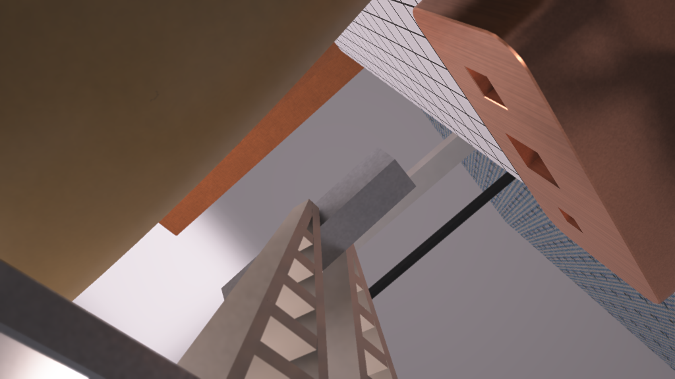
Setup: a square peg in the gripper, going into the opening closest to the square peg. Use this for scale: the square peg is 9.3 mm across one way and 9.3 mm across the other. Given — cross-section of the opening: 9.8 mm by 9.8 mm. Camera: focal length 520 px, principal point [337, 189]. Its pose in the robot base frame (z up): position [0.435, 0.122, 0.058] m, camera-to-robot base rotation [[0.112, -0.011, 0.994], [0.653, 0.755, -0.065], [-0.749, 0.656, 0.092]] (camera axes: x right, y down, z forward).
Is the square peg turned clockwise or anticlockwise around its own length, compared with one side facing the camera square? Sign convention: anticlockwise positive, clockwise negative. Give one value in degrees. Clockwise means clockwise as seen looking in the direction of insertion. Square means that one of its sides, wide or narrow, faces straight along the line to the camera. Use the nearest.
-32

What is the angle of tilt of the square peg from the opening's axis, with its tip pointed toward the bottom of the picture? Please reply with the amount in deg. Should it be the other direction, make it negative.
-1

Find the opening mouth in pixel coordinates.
[485, 87]

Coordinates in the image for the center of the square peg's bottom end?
[396, 166]

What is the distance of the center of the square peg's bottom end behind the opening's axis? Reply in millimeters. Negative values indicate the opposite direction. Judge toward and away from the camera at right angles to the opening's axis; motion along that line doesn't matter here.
+0.7

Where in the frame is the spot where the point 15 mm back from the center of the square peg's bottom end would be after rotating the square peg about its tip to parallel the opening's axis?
[348, 208]

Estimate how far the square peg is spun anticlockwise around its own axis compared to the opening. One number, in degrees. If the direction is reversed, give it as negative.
+1

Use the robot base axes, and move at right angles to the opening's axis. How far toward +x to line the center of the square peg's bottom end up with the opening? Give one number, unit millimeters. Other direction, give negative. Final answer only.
-0.7

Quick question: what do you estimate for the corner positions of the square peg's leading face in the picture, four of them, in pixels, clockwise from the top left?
[377, 146], [394, 158], [416, 186], [398, 172]

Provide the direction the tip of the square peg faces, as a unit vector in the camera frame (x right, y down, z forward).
[0.74, -0.67, 0.00]

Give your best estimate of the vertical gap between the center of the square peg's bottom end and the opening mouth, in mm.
26.6

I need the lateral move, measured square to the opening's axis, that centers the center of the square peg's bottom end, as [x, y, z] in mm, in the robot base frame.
[-0.7, -0.3, 0.0]

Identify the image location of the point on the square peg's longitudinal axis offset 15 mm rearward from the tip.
[349, 209]

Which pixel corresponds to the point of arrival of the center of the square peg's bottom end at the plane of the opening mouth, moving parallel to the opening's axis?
[485, 89]

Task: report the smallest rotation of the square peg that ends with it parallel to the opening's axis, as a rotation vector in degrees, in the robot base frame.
[1, 5, 0]

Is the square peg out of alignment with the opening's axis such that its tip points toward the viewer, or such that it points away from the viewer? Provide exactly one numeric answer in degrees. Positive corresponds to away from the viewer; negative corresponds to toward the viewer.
+5

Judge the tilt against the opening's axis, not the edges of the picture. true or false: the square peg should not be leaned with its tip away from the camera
true

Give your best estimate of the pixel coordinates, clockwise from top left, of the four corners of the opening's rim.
[464, 66], [486, 77], [507, 109], [484, 96]

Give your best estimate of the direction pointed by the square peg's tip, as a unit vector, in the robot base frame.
[0.09, -0.02, -1.00]
